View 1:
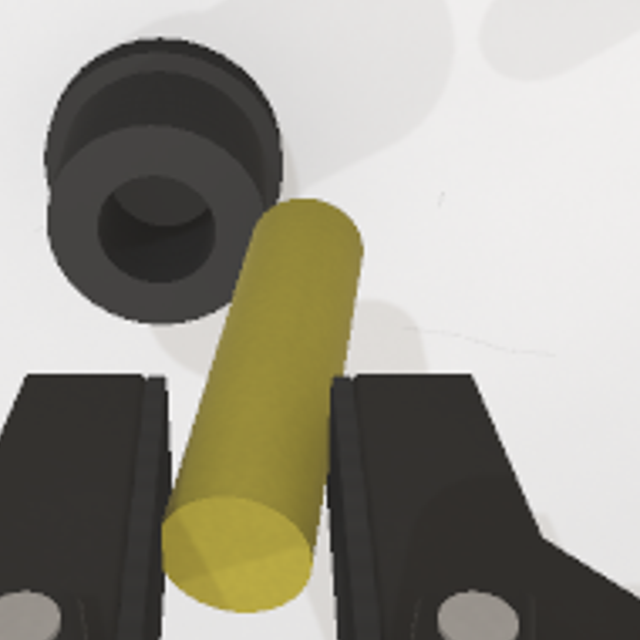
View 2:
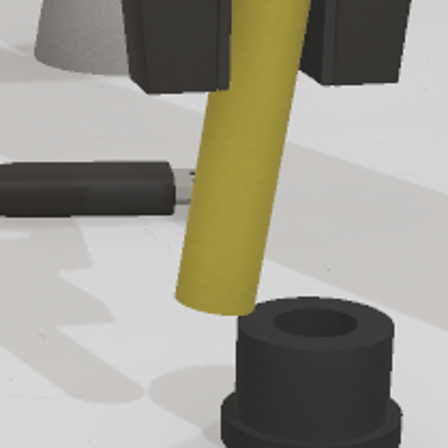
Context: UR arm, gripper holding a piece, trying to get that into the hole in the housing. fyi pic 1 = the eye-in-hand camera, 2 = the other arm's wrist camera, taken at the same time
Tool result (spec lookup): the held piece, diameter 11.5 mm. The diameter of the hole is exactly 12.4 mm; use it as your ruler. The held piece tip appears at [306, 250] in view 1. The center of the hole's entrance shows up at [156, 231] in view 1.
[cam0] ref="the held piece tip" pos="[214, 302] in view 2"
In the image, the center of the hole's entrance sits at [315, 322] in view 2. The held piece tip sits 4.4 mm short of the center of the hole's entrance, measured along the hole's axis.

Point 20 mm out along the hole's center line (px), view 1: [144, 337]
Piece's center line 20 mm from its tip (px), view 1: [280, 360]
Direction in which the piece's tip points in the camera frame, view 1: [0.15, -0.65, 0.75]
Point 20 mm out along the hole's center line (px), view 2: [321, 189]
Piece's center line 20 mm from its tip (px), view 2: [238, 165]
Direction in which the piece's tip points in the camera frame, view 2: [-0.16, 0.91, 0.38]
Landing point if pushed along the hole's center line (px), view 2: [213, 331]
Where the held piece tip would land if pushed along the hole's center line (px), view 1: [305, 229]
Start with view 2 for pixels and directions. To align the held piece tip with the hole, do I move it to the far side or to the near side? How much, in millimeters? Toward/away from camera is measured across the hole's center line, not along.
Far side, 5.0 mm
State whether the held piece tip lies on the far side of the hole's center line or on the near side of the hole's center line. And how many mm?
Near side, 5.0 mm
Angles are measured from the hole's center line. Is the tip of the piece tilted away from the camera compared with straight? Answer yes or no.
no
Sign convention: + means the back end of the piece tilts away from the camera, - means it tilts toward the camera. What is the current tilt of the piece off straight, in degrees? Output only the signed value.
+3
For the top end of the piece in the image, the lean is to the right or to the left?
right
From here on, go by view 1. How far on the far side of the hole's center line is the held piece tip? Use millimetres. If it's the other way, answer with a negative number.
-0.7
